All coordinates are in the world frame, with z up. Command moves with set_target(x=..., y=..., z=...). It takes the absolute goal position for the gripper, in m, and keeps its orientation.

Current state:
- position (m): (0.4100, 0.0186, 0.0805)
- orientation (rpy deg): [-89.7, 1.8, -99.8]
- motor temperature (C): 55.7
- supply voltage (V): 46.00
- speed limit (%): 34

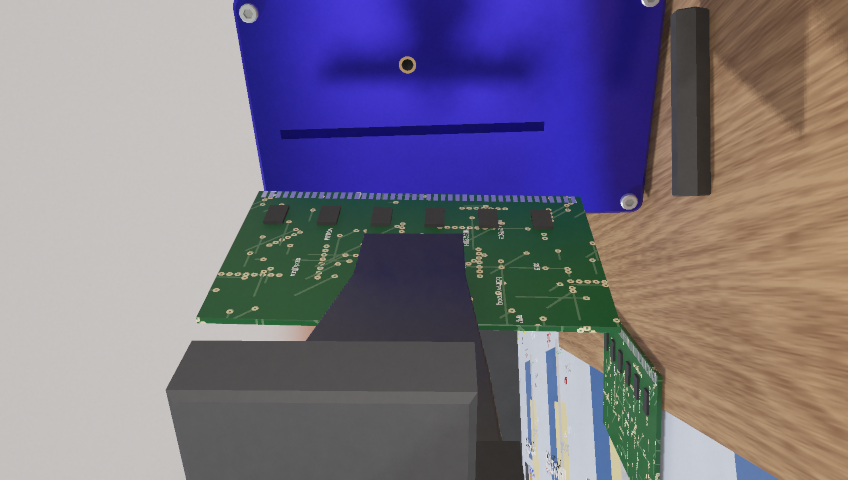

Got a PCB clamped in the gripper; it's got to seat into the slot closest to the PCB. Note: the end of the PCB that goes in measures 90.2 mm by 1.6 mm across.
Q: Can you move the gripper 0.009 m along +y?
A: set_target(x=0.4100, y=0.0276, z=0.0805)
